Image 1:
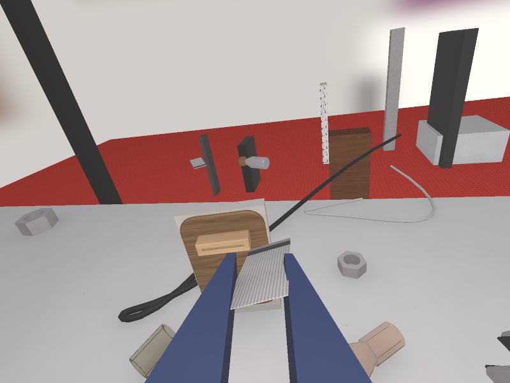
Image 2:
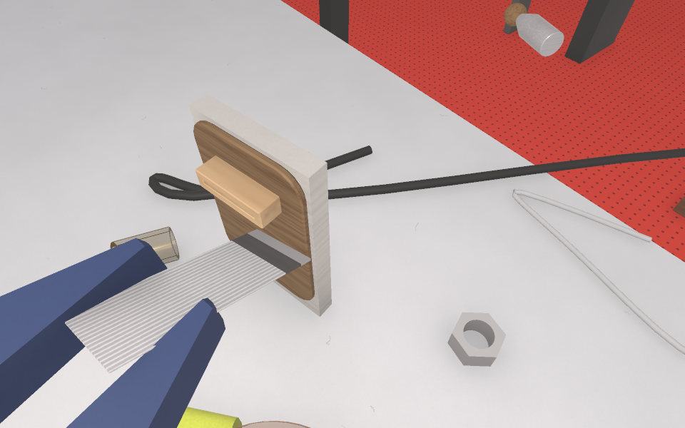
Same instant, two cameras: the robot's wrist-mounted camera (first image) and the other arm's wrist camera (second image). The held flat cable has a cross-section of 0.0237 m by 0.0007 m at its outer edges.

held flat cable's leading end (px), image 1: (269, 244)
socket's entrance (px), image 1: (222, 248)
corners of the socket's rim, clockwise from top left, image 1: (201, 249), (243, 244), (243, 246), (202, 251)
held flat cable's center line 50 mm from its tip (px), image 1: (258, 290)
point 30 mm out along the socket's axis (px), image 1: (214, 289)
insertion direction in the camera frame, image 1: [0.02, -0.46, 0.89]
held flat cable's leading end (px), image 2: (282, 244)
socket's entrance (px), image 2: (227, 198)
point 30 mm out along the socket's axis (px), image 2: (152, 257)
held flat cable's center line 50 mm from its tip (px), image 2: (121, 323)
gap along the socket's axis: 2 mm
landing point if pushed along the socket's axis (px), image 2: (287, 239)
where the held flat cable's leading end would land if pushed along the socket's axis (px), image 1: (269, 241)

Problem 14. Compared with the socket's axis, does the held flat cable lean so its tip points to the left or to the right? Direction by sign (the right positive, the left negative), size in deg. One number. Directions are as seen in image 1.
8.5

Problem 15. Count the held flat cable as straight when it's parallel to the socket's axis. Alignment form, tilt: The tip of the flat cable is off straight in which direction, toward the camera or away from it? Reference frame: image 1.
The tip is off straight by 18.2° away from the camera.

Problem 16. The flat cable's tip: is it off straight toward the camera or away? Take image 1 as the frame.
Away, by 18.2°.

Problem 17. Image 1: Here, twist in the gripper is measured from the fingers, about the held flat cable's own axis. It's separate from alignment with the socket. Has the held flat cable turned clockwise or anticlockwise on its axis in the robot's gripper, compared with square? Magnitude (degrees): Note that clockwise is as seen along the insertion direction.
anticlockwise, 19.7 degrees

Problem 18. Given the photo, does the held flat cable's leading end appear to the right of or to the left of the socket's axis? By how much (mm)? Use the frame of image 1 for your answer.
right, 27 mm

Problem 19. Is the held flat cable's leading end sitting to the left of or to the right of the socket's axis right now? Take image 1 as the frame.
right

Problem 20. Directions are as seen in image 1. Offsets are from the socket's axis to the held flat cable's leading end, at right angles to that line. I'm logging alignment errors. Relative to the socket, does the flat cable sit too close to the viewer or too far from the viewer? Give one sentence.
It sits too close to the viewer.

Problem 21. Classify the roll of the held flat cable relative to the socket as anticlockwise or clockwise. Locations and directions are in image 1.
anticlockwise

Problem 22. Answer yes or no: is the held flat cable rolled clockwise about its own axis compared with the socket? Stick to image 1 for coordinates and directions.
no
